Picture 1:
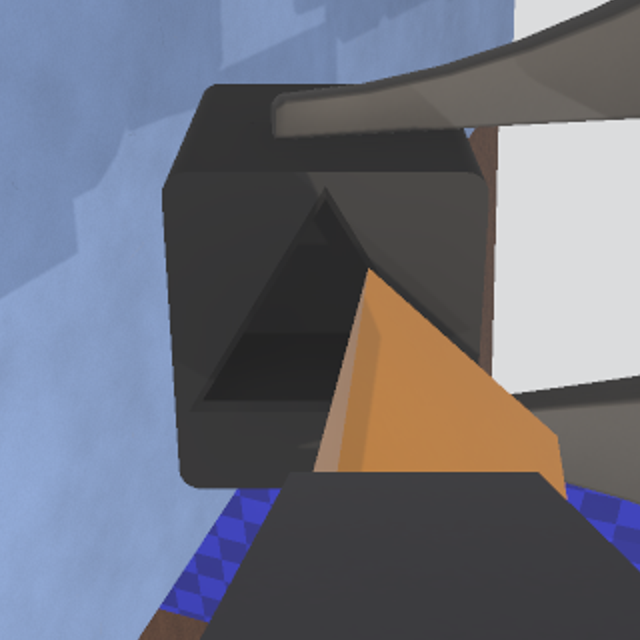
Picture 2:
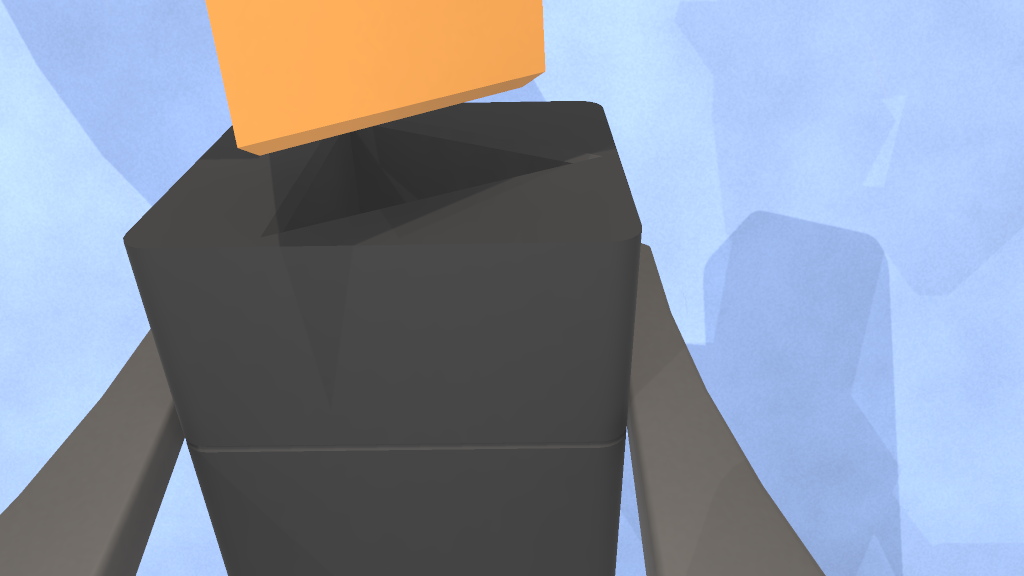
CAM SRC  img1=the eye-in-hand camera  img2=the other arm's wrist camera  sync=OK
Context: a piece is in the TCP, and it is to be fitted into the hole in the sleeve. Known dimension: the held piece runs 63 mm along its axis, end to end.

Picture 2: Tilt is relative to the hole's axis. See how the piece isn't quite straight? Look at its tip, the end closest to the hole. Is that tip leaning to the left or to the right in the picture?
Right
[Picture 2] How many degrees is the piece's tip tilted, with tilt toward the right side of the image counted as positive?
2°
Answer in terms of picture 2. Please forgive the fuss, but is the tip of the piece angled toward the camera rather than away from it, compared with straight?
Yes
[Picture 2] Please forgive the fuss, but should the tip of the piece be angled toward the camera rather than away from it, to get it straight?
No
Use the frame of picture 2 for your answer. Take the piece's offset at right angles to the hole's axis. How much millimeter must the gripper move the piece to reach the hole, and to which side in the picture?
4.7 mm to the right
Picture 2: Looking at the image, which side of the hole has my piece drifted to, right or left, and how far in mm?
Left, 4.7 mm
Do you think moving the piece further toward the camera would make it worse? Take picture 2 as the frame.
Yes
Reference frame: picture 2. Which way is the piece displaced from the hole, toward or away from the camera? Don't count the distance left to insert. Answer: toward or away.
toward
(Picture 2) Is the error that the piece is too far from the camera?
No
